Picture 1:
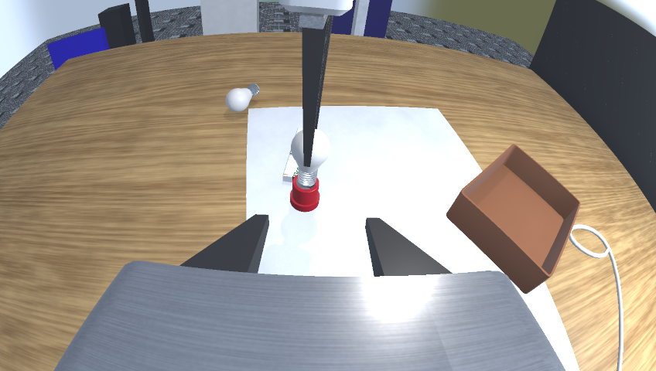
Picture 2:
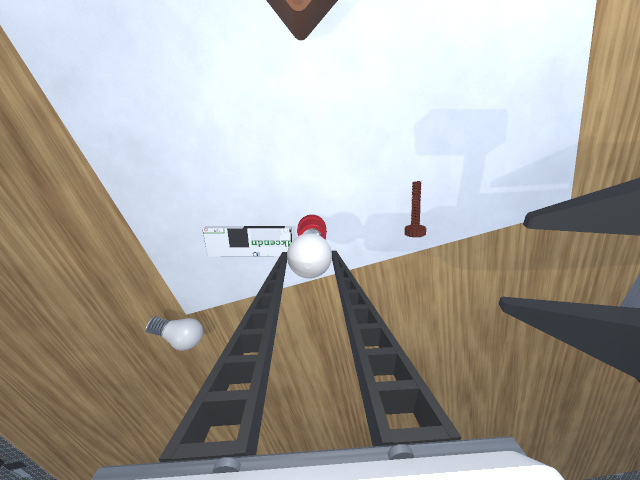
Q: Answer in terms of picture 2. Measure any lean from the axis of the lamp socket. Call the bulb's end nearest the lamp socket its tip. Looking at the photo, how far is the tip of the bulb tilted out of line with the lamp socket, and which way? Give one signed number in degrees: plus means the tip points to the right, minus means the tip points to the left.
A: 2°
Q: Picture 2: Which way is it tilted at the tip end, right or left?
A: right
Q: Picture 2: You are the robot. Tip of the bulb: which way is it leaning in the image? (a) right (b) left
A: a
